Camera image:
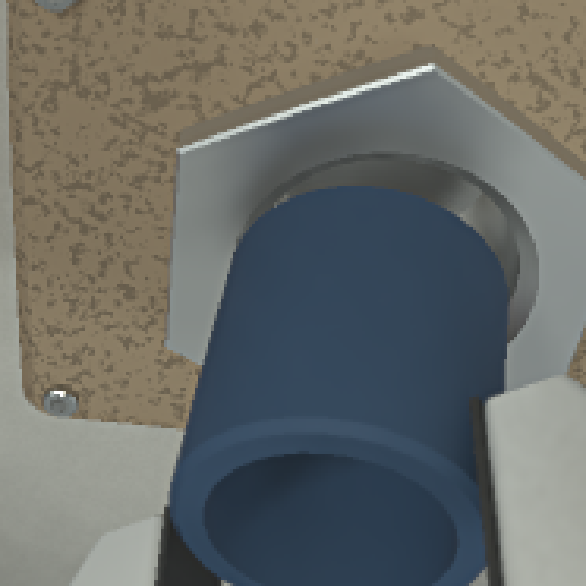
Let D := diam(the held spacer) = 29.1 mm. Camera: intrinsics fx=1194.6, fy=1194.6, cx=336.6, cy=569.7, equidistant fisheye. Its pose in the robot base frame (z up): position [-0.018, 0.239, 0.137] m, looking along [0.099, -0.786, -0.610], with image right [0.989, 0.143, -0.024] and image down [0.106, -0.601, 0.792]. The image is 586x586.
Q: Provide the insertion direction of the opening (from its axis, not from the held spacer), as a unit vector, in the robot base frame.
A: [0.00, 0.00, -1.00]
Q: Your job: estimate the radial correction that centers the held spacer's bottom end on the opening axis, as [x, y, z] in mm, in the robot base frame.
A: [2.2, -1.9, 0.0]
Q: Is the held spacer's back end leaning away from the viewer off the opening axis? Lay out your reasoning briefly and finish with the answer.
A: Leading end at (368, 296)
30 mm back along its center line: (330, 529)
If it were straight, that would be at (365, 517)
The difference has a component of 14.0 px away from the viewer
At about 7.36 px/mm, that's 14.0 / 7.36 = 1.9 mm
Its back end leans asin(1.9 / 30) = 4° that way, so its leading end points toward the viewer
So: Yes
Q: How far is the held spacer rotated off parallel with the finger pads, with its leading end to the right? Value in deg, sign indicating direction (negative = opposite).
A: 8
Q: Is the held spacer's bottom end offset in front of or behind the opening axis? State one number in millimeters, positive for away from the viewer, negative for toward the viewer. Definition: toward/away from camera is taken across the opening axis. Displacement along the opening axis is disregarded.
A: -2.3
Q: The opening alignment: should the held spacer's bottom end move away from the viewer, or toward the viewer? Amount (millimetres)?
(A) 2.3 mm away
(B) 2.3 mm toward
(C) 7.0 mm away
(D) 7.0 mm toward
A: A
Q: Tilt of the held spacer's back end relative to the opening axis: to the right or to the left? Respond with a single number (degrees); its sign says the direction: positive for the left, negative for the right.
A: 6
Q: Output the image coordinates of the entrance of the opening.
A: (385, 282)
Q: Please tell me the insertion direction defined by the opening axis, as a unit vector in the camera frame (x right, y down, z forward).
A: [0.02, -0.79, 0.61]
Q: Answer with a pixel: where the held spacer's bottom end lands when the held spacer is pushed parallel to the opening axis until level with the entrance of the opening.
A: (368, 265)
